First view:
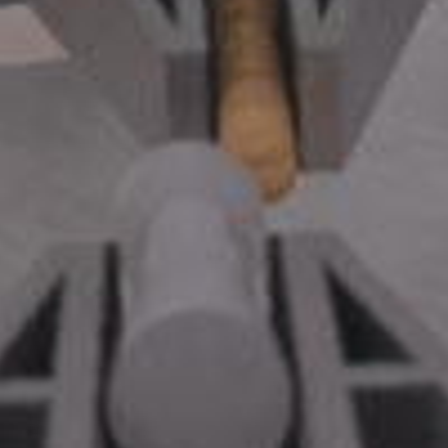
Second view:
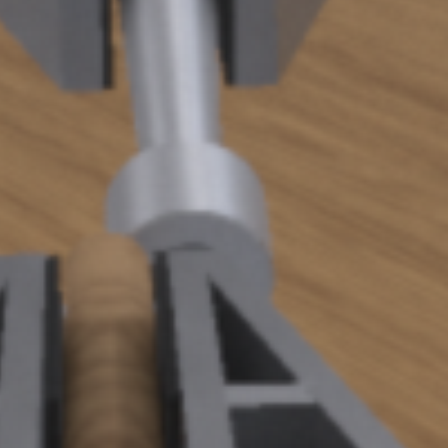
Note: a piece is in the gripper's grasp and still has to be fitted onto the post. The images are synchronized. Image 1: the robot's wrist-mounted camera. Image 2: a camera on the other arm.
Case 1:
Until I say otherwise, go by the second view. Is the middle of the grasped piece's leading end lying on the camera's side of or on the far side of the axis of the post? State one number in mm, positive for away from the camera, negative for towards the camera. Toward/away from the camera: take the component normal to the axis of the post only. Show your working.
The second view: leading end at (191, 281), post at (107, 264)
The first view: leading end at (189, 214), post at (261, 177)
Let g be the gap along the axis, d the offset away from the second view's camera, and s the offset to the right in the second view
s ≈ 7.1 mm
In the second view it looks -1.6 mm out along the axis: 0.39 g - 0.92 d + 0.04 s = -1.6
In the first view it looks 2.7 mm out along the axis: 0.37 g + 0.92 d - 0.11 s = 2.7
Solving: g = 2.1 mm, d = 2.9 mm
Answer: 2.9
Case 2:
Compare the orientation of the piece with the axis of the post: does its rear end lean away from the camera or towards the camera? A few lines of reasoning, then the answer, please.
Leading end at (191, 281)
30 mm back along its center line: (175, 95)
If it were straight, that would be at (177, 156)
The difference has a component of 63.9 px towards the camera
At about 9.7 px/mm, that's 63.9 / 9.7 = 6.6 mm
Its rear end leans asin(6.6 / 30) = 13° that way, so its leading end points away from the camera
Answer: towards
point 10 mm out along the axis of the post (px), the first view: (266, 216)
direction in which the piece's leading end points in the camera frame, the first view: [0.01, -0.04, 1.00]
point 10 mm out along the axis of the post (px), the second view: (105, 219)
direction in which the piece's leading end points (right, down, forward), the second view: [0.00, 0.46, -0.89]
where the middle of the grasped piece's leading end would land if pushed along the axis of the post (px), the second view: (192, 291)
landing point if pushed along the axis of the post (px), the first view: (188, 205)
